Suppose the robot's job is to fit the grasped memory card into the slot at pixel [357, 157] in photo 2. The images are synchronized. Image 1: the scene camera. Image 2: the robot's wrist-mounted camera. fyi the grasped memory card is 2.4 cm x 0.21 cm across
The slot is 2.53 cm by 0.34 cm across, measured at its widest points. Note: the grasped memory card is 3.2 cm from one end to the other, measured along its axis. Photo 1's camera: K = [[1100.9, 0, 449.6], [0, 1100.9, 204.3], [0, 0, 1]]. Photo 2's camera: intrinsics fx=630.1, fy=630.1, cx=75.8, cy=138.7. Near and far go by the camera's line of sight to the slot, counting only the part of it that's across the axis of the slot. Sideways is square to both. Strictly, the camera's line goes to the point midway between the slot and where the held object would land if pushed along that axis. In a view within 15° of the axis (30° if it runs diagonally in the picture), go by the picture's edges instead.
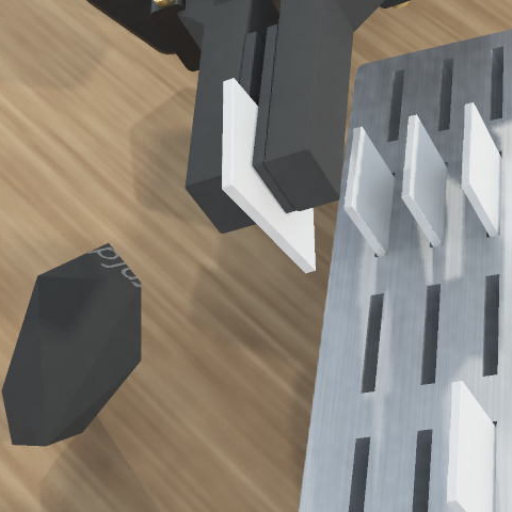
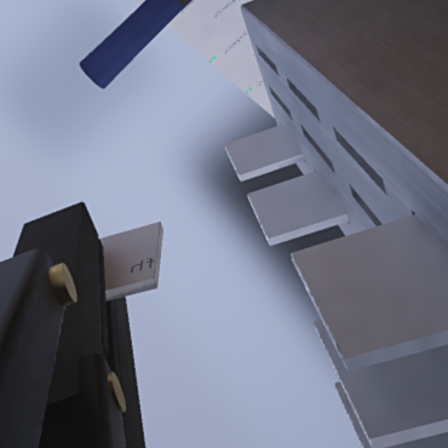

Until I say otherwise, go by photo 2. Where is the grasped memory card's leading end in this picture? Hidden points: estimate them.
(159,251)
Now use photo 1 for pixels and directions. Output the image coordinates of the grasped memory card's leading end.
(309,220)
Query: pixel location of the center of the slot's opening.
(372,341)
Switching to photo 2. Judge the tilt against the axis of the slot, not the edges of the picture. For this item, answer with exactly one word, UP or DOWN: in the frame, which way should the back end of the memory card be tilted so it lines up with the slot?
DOWN
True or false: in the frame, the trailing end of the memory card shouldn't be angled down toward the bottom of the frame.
False
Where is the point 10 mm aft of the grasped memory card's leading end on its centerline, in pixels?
(112,264)
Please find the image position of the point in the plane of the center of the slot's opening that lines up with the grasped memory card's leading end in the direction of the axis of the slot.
(369,183)
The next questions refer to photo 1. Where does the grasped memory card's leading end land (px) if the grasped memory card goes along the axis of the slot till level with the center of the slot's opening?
(389,324)
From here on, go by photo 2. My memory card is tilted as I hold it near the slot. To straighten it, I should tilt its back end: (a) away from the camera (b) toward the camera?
b
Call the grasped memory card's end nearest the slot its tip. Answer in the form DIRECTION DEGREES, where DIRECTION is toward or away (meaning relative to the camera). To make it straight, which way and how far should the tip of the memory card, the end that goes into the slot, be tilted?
away 5
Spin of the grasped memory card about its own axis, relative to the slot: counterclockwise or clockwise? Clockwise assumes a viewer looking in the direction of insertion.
counterclockwise
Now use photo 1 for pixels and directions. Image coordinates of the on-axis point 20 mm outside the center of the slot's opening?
(335,295)
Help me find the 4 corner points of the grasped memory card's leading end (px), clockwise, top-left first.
(302,173), (312,170), (316,270), (306,273)
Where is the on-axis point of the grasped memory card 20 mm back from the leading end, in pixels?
(260,167)
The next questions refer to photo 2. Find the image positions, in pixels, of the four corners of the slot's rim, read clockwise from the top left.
(332,126), (382,179), (387,195), (336,140)
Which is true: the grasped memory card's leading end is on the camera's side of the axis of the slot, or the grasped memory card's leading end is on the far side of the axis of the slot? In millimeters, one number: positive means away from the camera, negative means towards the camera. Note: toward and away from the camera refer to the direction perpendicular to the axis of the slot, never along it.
-1.5
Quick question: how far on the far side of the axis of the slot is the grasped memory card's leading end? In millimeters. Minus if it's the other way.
-1.5
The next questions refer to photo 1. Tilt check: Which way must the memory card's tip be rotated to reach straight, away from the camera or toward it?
The tip must be rotated 4° toward the camera.
